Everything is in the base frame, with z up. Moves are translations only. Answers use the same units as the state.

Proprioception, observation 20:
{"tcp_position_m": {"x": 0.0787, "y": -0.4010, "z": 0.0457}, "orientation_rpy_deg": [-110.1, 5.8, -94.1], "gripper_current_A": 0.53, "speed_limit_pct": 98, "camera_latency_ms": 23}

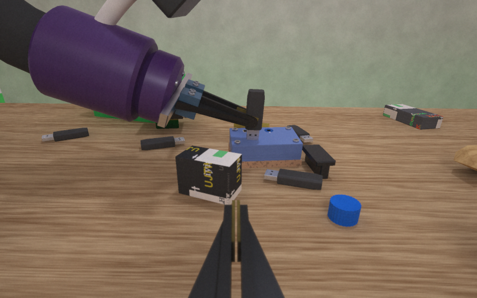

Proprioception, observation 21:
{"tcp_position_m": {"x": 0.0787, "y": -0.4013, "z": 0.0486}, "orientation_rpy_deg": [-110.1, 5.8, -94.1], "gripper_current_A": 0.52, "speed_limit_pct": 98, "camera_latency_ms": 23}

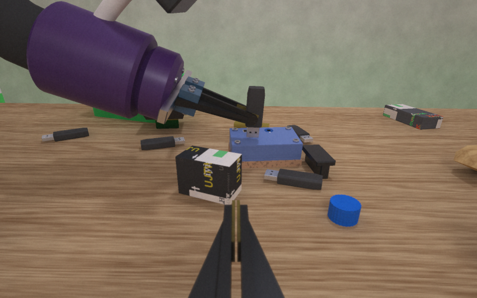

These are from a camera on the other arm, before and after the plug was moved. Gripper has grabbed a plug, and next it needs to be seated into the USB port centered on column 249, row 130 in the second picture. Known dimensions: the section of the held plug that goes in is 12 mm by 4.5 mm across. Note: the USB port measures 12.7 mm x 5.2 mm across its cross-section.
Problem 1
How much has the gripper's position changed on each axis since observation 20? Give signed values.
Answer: {"x": 0.0000, "y": -0.0003, "z": 0.0029}
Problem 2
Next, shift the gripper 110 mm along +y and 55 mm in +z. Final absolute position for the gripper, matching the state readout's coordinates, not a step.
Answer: {"x": 0.0787, "y": -0.2913, "z": 0.1036}
